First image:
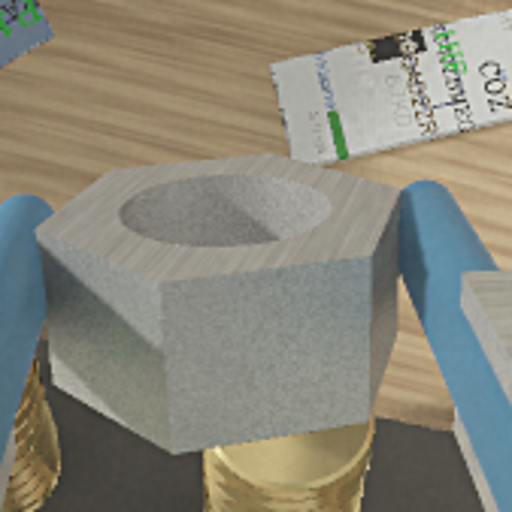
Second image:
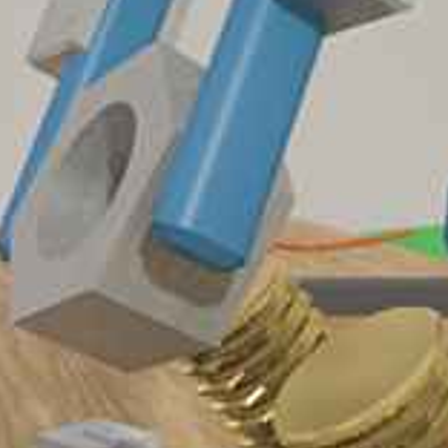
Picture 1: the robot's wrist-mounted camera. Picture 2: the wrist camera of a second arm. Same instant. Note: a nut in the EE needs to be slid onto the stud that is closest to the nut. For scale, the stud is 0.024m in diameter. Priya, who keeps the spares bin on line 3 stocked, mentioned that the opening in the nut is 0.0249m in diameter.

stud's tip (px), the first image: [289, 411]
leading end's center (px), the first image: [231, 361]
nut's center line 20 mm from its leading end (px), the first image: [224, 210]
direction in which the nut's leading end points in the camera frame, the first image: [-0.02, 0.92, 0.38]
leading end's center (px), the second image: [200, 241]
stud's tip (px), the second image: [219, 298]
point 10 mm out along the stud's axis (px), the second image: [182, 248]
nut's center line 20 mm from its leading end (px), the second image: [86, 182]
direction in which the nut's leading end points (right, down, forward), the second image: [0.78, 0.40, 0.48]
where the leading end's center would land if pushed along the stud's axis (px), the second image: [242, 300]
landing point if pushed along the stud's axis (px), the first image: [230, 408]
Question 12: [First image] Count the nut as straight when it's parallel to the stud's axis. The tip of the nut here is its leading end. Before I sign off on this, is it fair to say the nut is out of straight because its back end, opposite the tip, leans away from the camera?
Yes
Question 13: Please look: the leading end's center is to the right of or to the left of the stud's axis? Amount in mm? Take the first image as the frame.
left, 7.8 mm
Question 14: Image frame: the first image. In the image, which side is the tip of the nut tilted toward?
Right
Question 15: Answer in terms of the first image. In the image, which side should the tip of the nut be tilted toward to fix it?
Left
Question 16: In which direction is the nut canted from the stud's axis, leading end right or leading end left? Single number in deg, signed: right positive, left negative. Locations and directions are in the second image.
+24
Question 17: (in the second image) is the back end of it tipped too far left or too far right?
left
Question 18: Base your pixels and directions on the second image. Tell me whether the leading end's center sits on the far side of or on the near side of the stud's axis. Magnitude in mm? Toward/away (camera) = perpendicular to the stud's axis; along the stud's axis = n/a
near side, 7.3 mm
